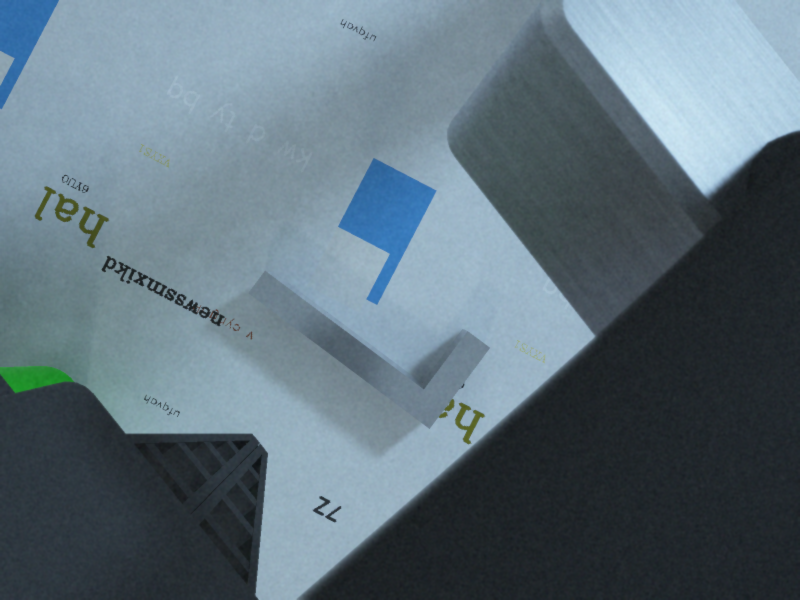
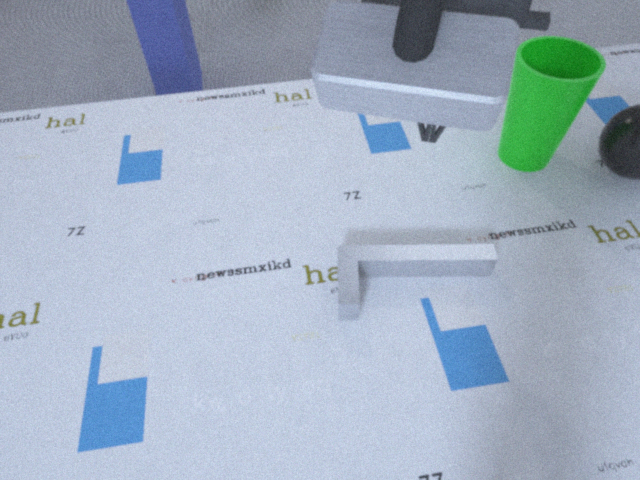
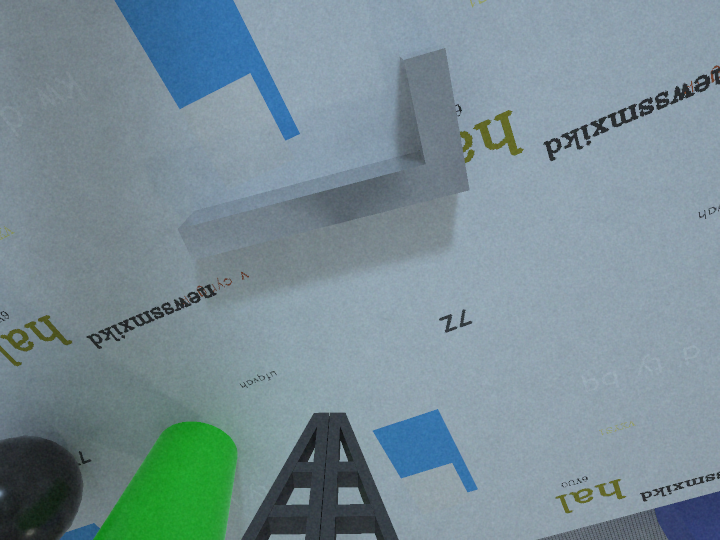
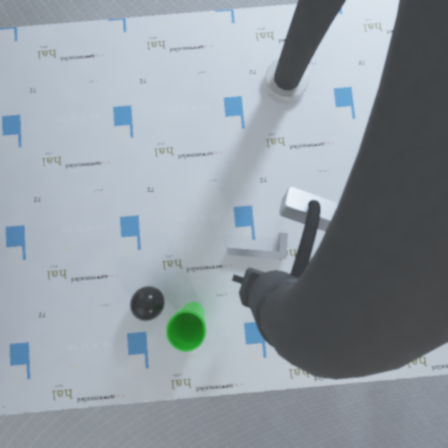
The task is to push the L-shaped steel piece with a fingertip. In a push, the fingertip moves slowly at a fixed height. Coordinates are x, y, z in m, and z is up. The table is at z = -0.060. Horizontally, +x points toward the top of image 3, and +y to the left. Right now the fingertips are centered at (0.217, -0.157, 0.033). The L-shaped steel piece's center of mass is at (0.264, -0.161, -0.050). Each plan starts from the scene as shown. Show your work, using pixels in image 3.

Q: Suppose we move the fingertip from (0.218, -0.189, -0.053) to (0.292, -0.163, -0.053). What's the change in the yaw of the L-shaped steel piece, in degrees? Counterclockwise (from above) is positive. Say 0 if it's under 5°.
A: Center of mass: (347, 179)
Path: (411, 277) to (352, 104)
Looking along the push, its line passes 0.011 m right of the center of mass.
Pushing on the right turns it counterclockwise.
Answer: 33

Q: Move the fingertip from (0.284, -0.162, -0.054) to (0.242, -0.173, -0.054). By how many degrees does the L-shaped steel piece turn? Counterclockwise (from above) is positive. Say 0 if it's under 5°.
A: Center of mass: (347, 179)
Path: (348, 125) to (376, 227)
Looking along the push, its line passes 0.006 m left of the center of mass.
Pushing on the left turns it clockwise.
Answer: -15

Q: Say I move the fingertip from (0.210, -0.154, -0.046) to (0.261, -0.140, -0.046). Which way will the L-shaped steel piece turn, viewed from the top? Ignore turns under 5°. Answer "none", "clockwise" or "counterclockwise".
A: Center of mass: (347, 179)
Path: (333, 301) to (294, 188)
Looking along the push, its line passes 0.021 m left of the center of mass.
Pushing on the left turns it clockwise.
Answer: clockwise

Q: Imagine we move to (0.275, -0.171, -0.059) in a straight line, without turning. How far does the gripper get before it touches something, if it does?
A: Path of the gripper's tip: (330, 419) to (371, 145)
Height above the table: 0.093 m to 0.001 m
After 0.087 m, a finger hits the L-shaped steel piece at (353, 183).
Answer: About 0.087 m

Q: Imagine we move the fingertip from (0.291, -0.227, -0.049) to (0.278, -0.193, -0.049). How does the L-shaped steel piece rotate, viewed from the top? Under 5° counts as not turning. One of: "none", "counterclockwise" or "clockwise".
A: Center of mass: (347, 179)
Path: (526, 109) to (431, 145)
Looking along the push, its line passes 0.001 m right of the center of mass.
That leaves almost no lever to turn it.
Answer: none

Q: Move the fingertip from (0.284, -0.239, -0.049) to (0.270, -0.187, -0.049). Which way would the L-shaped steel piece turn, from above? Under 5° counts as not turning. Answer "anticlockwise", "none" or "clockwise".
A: Center of mass: (347, 179)
Path: (554, 127) to (413, 164)
Looking along the push, its line passes 0.001 m left of the center of mass.
That leaves almost no lever to turn it.
Answer: none

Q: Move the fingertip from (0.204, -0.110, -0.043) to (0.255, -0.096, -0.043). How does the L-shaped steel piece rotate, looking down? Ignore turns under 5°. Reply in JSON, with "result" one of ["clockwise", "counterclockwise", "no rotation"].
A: Center of mass: (347, 179)
Path: (233, 315) to (182, 205)
Looking along the push, its line passes 0.065 m left of the center of mass.
Pushing on the left turns it clockwise.
Answer: {"result": "clockwise"}

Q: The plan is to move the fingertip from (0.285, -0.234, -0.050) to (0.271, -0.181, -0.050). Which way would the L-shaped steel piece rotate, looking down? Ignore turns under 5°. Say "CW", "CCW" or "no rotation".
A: Center of mass: (347, 179)
Path: (540, 125) to (399, 162)
Looking along the push, its line passes 0.001 m right of the center of mass.
That leaves almost no lever to turn it.
Answer: no rotation
